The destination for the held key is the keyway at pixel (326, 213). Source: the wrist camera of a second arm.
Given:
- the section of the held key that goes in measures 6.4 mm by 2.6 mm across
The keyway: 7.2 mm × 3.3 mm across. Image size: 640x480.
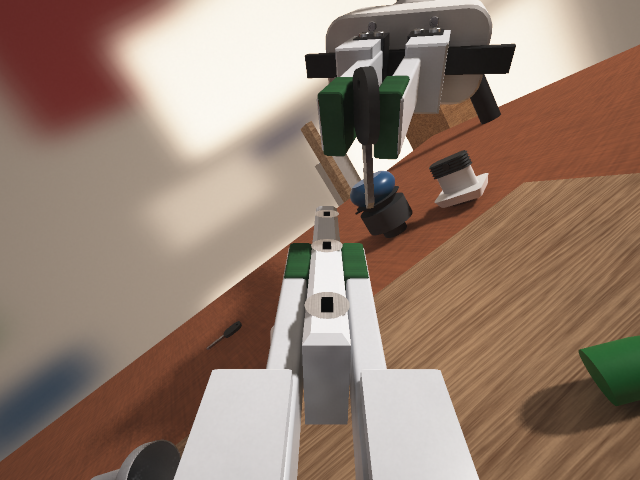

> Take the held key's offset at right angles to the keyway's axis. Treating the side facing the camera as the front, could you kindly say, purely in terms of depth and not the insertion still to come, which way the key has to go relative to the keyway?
Toward the back

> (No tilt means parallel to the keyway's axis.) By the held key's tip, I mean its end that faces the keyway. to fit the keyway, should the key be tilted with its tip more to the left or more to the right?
left

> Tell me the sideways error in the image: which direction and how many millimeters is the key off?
Right, 19.3 mm

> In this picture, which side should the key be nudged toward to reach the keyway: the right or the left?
It should be nudged toward the left.

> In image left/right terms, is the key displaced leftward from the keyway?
No

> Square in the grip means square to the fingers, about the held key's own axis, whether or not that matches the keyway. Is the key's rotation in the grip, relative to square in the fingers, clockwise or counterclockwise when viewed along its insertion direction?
Counterclockwise
